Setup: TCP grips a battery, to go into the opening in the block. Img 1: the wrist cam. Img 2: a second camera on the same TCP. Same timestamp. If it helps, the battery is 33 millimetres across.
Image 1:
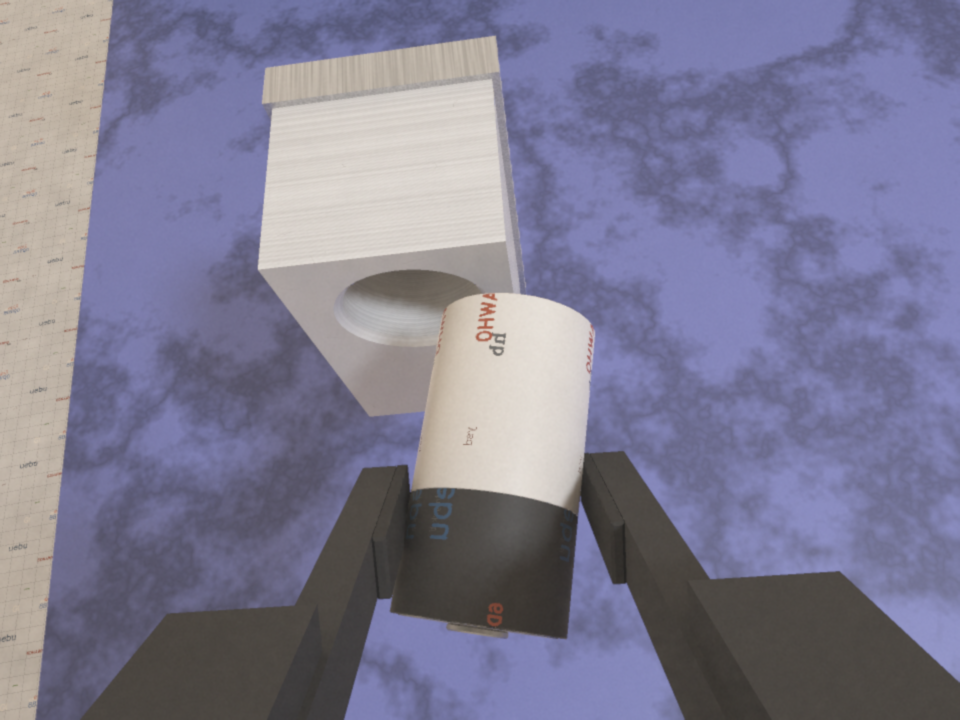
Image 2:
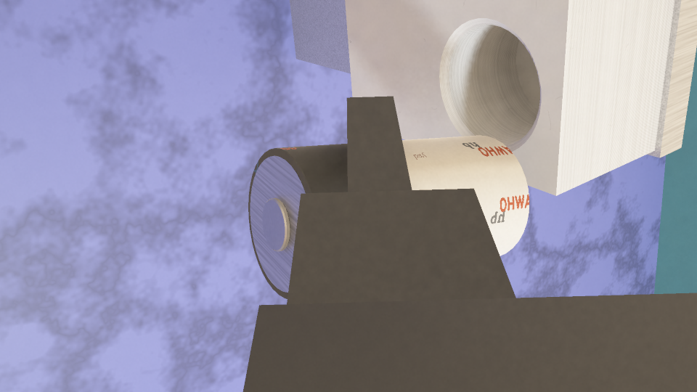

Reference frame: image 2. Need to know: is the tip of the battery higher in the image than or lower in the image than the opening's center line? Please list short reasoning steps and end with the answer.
Tip at [482, 196], opening at [486, 88]
Gap along the axis ≈ 13.1 mm
Pushed straight in, it lands at [515, 182]
Its miss has a component of 98.9 px down in the image
Scale that way ≈ 3.59 px/mm
Offset = 98.9 / 3.59 = 27.5 mm
=> lower
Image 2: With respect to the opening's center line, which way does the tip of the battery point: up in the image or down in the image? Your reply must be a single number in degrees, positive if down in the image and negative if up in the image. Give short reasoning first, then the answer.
Tip at [482, 196]
50 mm back along its center line: [322, 218]
If it were straight, that would be at [327, 262]
The difference has a component of 43.4 px up in the image
At about 4.39 px/mm, that's 43.4 / 4.39 = 9.9 mm
Its back end leans asin(9.9 / 50) = 11° that way, so its tip points down in the image
=> +11
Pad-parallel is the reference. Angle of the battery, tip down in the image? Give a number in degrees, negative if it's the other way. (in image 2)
+11
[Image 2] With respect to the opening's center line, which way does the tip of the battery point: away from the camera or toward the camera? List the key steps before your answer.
If it were straight, the battery would be seen about 49° from end-on
It's seen about 46° from end-on
Its back end leans 49 - 46 = 3° toward the camera, so its tip points away from the camera
=> away
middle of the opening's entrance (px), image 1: [413, 312]
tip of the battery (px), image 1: [517, 327]
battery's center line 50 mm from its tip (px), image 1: [485, 565]
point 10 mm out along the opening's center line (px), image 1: [414, 349]
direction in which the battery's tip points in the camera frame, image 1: [0.14, -0.92, 0.36]
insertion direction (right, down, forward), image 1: [-0.06, -0.90, 0.42]
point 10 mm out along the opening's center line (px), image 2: [459, 96]
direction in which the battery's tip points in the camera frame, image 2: [0.84, -0.09, 0.54]
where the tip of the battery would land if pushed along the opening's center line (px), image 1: [513, 275]
